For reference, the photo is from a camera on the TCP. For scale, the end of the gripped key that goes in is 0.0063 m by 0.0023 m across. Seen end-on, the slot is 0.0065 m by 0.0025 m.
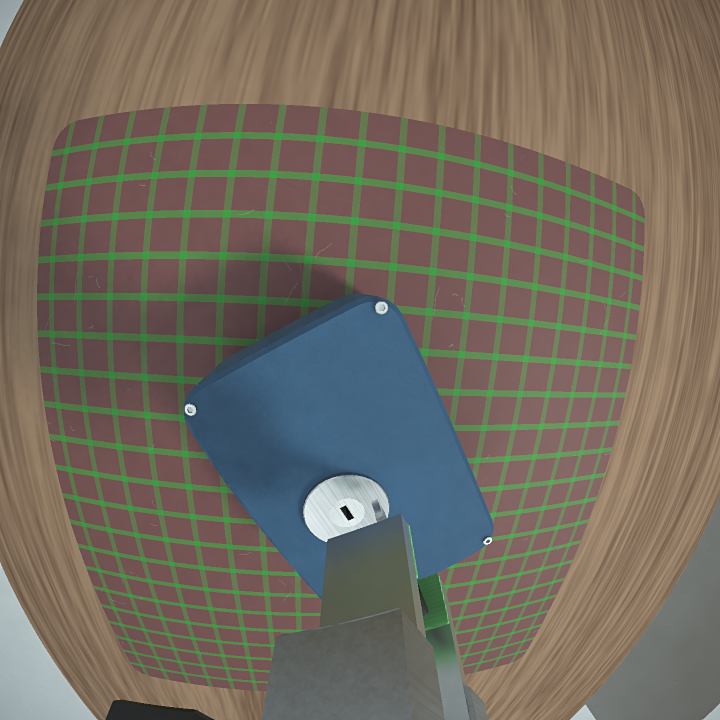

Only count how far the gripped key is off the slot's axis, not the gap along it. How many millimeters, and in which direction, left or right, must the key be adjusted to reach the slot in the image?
10.3 mm, left

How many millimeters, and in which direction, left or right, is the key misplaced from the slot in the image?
10.3 mm, right

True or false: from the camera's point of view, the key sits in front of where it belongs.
True
